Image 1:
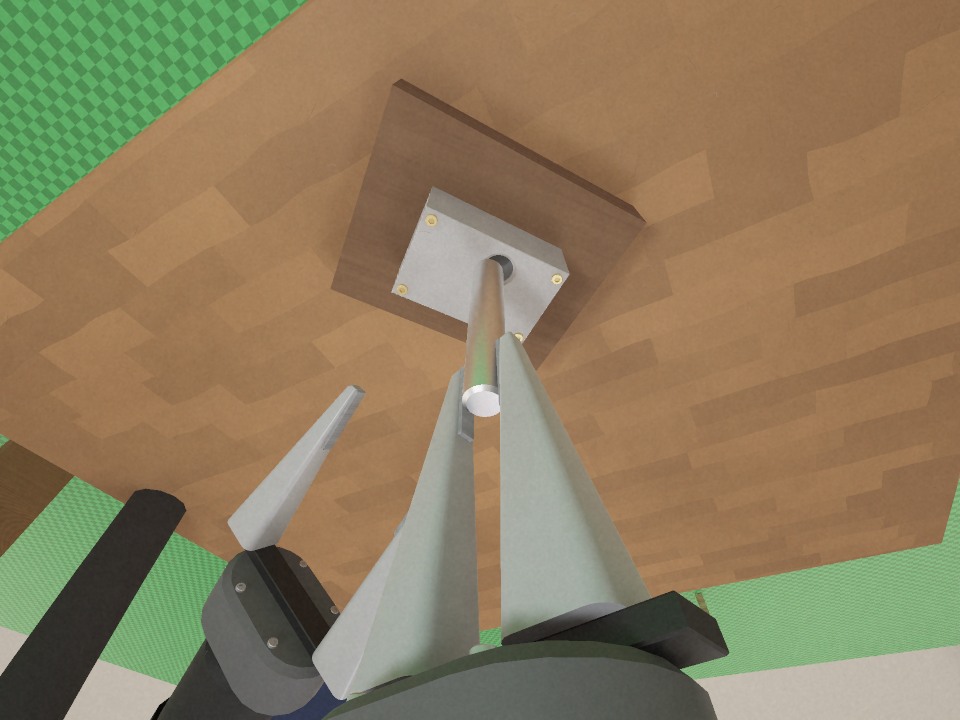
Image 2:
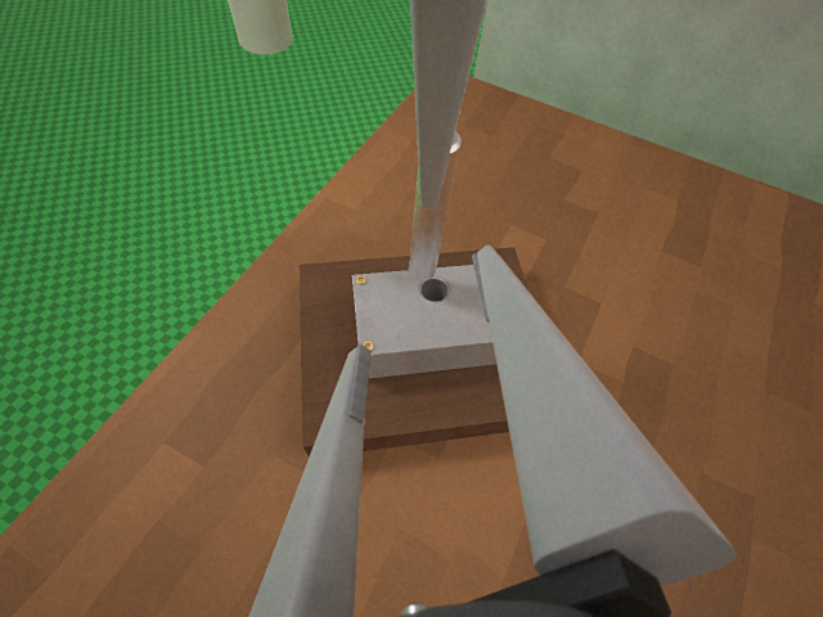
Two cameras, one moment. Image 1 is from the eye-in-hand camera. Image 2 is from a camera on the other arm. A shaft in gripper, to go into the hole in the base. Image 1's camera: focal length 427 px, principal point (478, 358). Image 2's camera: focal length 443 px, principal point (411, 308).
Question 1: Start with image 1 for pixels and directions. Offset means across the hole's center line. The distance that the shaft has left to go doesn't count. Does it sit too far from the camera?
No.
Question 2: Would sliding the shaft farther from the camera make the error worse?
No
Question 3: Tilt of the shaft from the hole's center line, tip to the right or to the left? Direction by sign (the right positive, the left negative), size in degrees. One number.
1.0
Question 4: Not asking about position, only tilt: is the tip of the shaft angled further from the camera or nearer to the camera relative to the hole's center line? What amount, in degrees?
nearer, 1.8°
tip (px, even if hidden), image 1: (487, 271)
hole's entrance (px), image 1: (498, 270)
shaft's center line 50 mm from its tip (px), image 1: (486, 324)
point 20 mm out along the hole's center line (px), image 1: (499, 286)
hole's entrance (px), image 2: (434, 288)
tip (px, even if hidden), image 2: (422, 270)
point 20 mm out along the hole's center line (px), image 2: (437, 270)
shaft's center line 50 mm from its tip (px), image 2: (429, 216)
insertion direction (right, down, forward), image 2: [-0.06, 0.51, 0.86]
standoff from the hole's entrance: 16.1 mm
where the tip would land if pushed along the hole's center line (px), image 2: (420, 284)
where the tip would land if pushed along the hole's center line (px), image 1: (487, 258)
